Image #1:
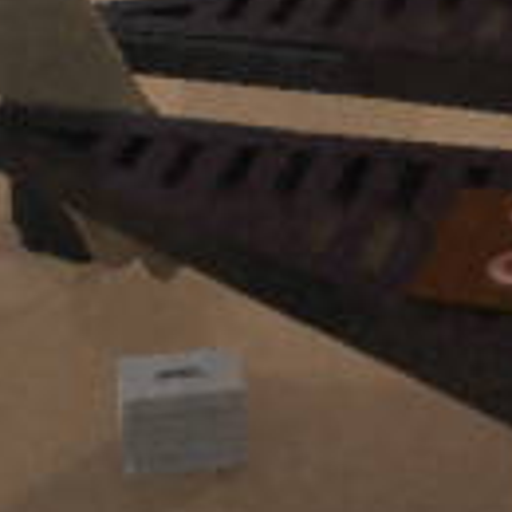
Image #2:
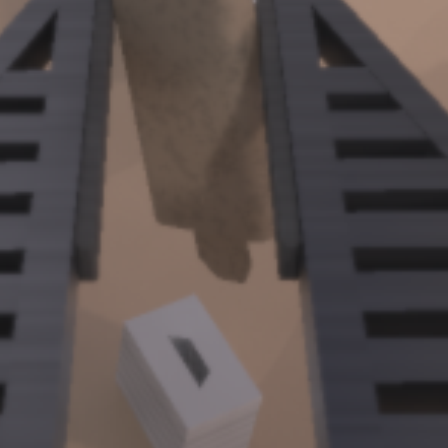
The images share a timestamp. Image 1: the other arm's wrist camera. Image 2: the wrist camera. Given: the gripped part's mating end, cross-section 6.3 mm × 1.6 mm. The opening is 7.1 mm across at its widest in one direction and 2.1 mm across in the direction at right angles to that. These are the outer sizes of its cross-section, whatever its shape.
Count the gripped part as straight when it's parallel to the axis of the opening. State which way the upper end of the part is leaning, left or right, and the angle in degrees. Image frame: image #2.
Left, 19.6 degrees
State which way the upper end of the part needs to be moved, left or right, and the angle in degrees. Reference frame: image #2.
Right, 19.6 degrees
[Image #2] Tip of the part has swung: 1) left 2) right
2
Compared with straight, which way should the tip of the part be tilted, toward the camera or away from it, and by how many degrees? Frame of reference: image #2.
Away from the camera, 15.2°
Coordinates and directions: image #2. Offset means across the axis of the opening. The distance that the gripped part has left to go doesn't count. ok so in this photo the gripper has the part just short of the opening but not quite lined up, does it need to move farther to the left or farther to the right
farther to the left
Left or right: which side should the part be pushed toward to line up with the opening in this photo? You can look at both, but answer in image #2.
left
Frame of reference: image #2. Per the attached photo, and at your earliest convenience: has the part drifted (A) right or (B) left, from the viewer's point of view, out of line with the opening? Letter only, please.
A
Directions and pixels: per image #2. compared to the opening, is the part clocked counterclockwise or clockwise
counterclockwise
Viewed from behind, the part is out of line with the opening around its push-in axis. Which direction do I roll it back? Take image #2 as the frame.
Clockwise
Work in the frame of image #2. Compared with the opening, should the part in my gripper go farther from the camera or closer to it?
It should go closer to the camera.
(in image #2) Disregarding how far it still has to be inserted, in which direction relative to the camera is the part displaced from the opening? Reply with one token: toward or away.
away
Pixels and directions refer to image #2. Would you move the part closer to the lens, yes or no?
Yes
